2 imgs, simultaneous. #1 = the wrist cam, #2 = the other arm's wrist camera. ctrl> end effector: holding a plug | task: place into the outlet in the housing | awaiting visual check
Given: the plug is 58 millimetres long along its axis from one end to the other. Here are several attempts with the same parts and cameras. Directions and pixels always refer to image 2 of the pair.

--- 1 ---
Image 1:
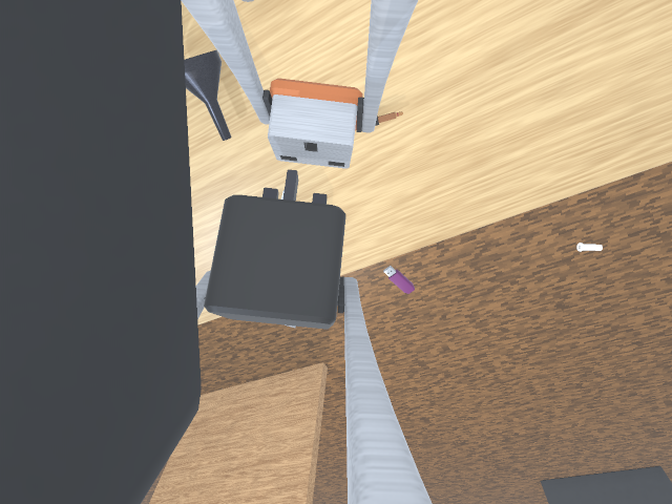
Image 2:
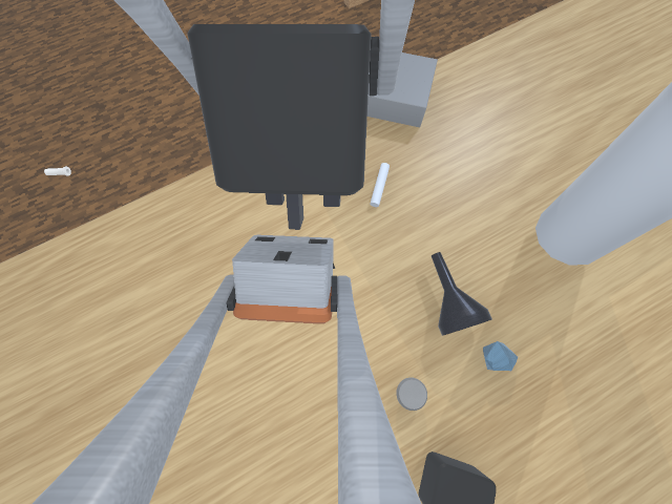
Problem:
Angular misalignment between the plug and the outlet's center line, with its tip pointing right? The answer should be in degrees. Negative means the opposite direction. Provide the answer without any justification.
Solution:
2
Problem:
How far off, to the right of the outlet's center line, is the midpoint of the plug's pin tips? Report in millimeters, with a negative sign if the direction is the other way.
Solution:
5.1
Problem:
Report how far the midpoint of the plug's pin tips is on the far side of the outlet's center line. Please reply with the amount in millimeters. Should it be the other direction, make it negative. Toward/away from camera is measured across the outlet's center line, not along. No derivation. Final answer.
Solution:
-3.0
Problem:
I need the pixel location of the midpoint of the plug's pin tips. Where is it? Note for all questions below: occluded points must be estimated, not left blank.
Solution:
(299, 215)
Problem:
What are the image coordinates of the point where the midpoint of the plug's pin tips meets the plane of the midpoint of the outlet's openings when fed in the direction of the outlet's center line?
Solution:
(300, 251)
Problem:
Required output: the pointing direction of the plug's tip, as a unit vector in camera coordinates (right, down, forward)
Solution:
[0.00, 0.85, 0.53]

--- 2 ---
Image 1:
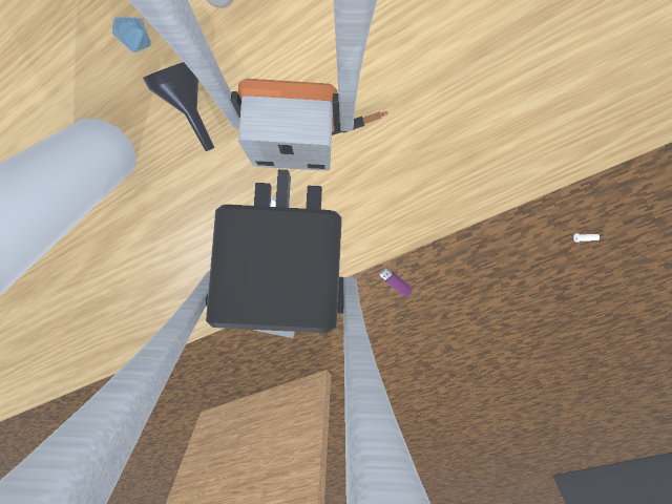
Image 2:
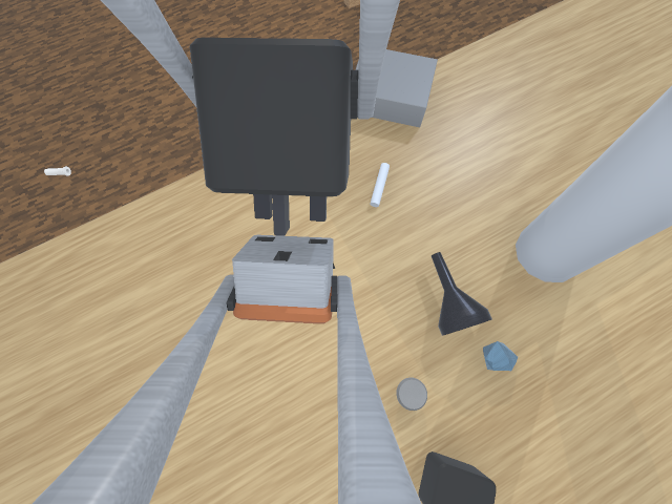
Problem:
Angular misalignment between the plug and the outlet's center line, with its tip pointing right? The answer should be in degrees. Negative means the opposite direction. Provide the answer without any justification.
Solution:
0
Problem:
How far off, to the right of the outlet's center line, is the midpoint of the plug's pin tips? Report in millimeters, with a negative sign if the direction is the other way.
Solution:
0.0
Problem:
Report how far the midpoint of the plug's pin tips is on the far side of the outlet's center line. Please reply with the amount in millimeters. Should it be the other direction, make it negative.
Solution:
0.0
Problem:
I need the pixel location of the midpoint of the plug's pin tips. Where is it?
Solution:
(286, 226)
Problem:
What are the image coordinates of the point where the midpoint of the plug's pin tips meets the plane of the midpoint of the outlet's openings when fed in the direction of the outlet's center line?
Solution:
(286, 248)
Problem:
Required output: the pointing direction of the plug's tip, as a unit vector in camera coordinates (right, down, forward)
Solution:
[-0.02, 0.93, 0.37]

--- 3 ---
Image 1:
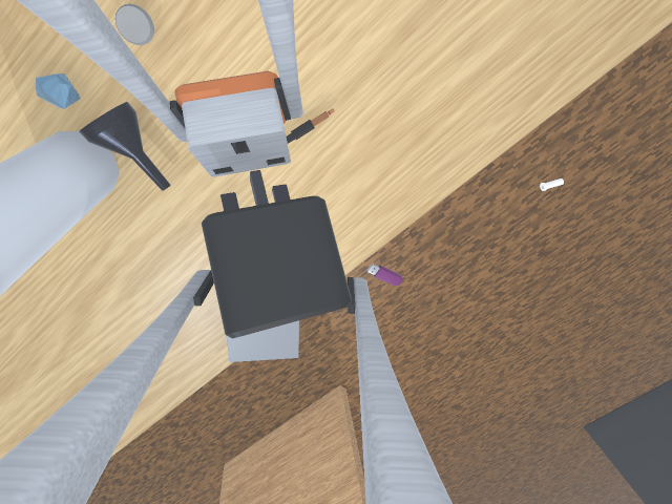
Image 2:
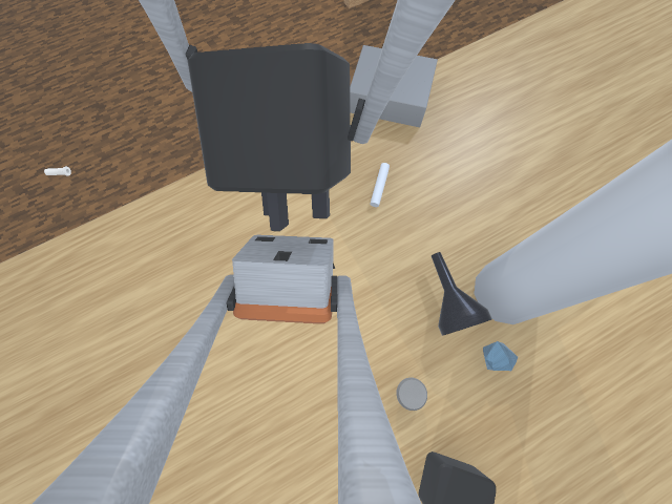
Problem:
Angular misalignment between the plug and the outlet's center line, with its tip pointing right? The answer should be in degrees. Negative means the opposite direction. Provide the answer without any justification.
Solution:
3
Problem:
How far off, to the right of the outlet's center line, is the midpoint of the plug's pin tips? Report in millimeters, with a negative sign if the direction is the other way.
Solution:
0.6
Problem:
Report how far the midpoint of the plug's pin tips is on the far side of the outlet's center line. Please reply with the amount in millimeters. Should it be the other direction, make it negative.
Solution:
7.4
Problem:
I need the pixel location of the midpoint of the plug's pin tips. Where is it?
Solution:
(287, 222)
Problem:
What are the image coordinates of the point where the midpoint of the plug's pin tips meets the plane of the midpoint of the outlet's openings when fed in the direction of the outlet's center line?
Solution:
(288, 241)
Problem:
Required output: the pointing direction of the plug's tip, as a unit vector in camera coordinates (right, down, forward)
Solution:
[0.03, 0.93, 0.37]

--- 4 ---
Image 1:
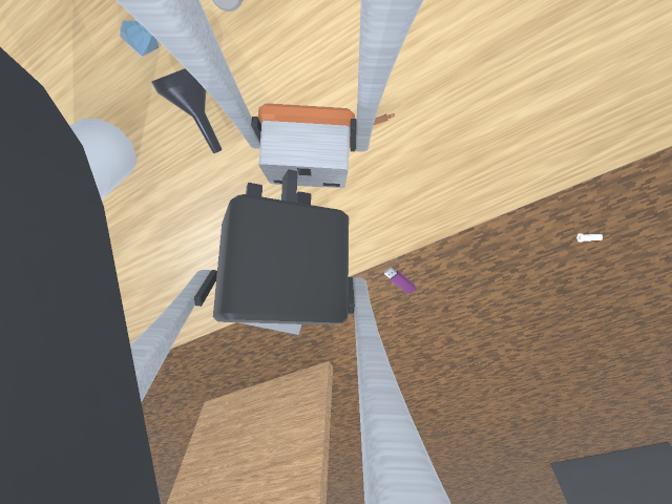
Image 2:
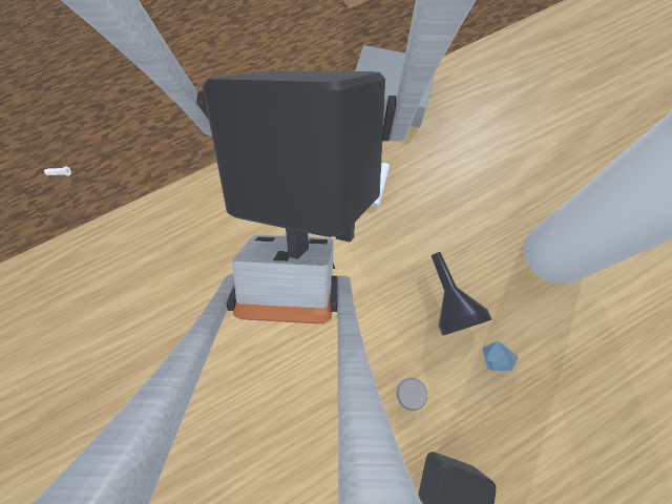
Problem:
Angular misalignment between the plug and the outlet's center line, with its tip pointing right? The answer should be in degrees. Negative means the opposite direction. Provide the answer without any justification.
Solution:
3
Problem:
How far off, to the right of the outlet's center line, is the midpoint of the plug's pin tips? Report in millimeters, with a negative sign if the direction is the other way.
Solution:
8.4
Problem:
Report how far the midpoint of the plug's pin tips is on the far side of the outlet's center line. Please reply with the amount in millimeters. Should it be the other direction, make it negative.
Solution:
-1.2
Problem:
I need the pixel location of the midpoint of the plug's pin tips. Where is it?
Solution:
(308, 244)
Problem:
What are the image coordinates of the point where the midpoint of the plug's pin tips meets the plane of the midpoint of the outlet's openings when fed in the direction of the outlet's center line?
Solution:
(308, 249)
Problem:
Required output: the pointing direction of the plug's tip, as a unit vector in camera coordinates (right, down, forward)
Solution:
[0.02, 0.86, 0.51]

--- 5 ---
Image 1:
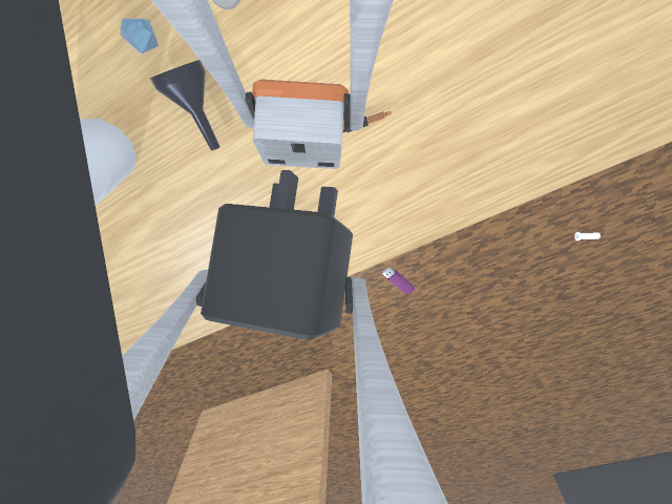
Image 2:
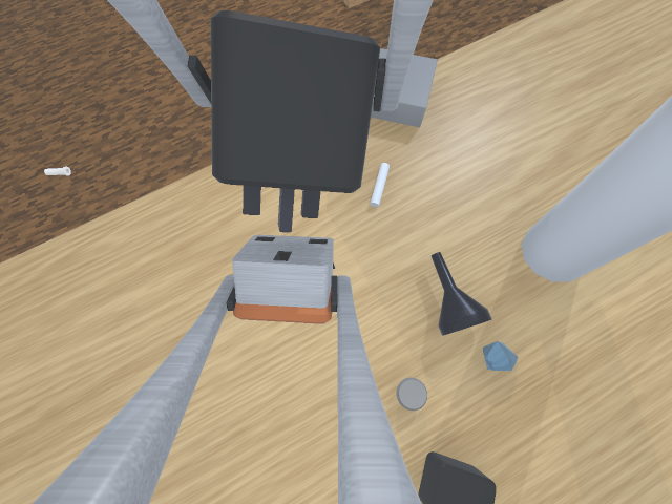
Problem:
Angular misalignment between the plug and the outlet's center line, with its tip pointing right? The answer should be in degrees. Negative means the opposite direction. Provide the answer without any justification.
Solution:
-5
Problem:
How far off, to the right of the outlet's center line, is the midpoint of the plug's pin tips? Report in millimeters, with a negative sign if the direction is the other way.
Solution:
-1.2
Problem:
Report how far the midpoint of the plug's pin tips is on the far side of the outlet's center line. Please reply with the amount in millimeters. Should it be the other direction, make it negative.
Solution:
-5.1
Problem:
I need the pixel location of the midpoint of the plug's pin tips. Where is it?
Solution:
(282, 222)
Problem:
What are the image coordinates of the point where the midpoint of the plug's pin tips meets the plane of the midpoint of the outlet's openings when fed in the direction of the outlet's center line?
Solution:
(283, 253)
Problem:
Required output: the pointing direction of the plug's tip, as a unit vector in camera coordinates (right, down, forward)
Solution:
[-0.11, 0.93, 0.35]

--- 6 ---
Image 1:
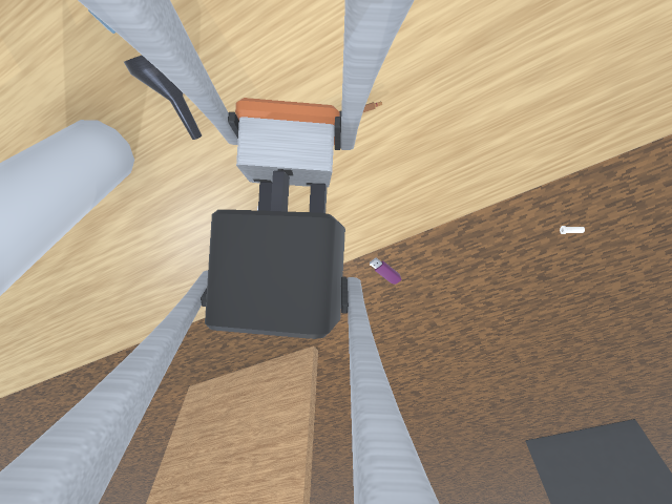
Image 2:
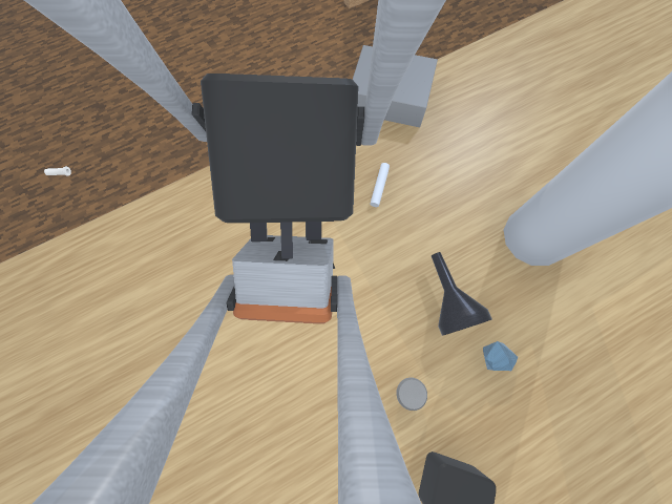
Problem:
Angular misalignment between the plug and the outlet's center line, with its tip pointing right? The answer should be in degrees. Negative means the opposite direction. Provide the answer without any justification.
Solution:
0
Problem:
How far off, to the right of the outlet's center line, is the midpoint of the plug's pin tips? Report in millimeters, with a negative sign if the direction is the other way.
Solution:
0.0
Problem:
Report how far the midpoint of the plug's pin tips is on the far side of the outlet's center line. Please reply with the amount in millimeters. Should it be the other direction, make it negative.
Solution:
0.1
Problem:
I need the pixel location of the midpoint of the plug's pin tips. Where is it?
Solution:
(287, 248)
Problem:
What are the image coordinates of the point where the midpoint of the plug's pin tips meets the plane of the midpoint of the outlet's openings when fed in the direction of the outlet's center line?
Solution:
(287, 248)
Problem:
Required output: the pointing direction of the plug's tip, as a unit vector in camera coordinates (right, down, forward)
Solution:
[-0.02, 0.93, 0.37]
